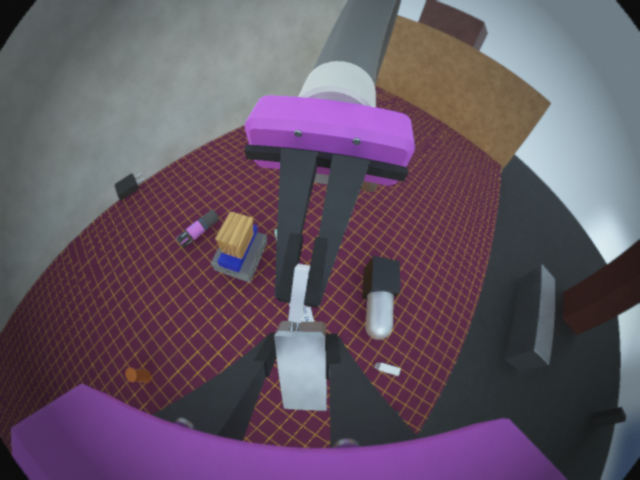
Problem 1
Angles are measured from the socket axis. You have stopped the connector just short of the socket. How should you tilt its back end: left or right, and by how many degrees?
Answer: Left, 9°
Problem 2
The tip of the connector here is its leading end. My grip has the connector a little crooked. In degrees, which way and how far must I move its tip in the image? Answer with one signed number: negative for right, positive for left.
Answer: -9°
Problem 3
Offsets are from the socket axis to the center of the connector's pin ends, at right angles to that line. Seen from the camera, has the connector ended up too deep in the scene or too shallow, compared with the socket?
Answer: Too shallow
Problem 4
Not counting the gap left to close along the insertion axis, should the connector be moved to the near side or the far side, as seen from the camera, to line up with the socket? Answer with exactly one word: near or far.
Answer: far
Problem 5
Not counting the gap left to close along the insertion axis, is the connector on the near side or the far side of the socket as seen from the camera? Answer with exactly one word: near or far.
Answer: near
